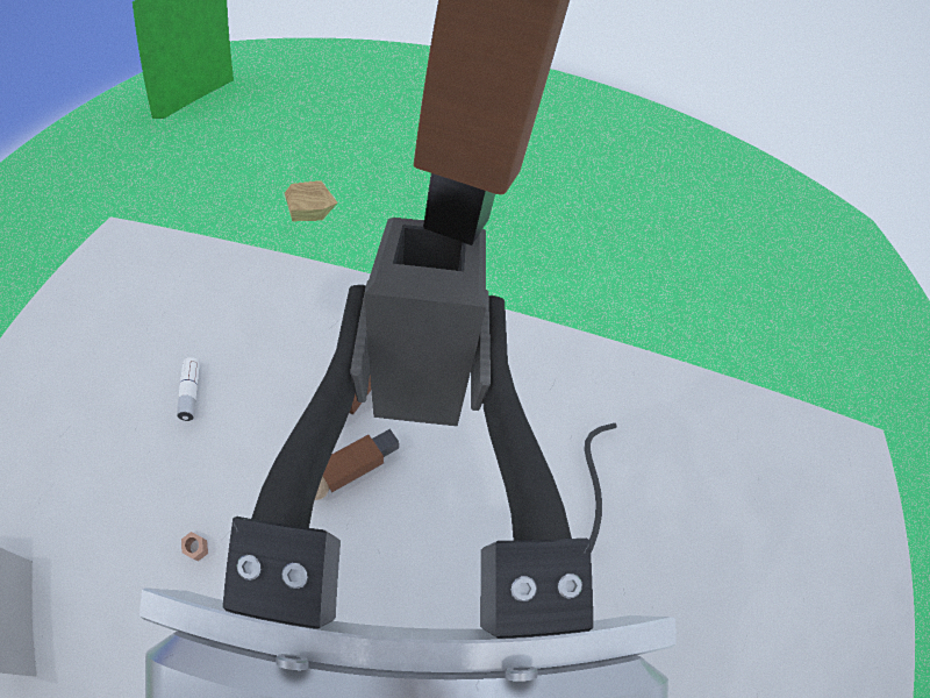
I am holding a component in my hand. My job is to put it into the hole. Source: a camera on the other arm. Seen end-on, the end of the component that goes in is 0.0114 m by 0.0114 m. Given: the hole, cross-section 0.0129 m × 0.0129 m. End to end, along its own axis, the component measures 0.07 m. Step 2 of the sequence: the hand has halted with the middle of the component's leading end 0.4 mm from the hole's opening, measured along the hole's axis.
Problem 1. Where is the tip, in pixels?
[456, 225]
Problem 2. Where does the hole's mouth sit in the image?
[431, 246]
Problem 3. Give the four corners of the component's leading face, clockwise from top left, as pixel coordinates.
[443, 206], [486, 221], [471, 245], [424, 228]
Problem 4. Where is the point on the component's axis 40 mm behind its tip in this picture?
[495, 46]
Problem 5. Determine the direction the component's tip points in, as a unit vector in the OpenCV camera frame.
[-0.18, 0.62, 0.76]
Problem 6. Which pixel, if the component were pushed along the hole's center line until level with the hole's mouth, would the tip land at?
[456, 226]
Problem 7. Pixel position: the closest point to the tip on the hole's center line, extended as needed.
[431, 244]
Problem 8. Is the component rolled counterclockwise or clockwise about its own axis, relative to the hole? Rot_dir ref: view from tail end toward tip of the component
clockwise
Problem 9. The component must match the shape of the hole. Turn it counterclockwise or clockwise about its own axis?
counterclockwise
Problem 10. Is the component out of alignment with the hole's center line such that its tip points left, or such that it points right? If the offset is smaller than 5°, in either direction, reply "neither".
neither
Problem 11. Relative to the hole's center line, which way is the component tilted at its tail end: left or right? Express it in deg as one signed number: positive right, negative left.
3
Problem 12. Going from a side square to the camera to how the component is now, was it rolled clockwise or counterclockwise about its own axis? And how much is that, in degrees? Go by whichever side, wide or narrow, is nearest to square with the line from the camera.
clockwise, 15°
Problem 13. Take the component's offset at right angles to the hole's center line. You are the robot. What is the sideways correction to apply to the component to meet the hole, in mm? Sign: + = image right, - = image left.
-5 mm
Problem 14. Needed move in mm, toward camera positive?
9 mm
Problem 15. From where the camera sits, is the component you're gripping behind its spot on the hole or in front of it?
Behind
